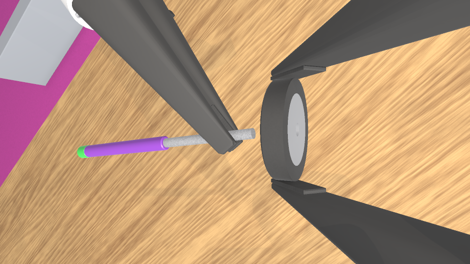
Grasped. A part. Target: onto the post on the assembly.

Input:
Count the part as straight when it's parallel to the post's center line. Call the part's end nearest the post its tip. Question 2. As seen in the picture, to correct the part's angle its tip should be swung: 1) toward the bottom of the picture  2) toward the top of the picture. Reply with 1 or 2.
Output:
1
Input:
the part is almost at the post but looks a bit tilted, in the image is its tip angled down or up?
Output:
its tip is angled up.
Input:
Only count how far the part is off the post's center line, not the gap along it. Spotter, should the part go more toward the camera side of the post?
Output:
No
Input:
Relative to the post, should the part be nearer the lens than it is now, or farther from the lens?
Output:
Farther
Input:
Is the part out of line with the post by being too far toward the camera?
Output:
Yes
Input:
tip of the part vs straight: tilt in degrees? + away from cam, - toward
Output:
-2°
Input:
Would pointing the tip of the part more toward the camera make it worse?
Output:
Yes
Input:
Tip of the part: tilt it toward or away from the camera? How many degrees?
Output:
Away, 2°
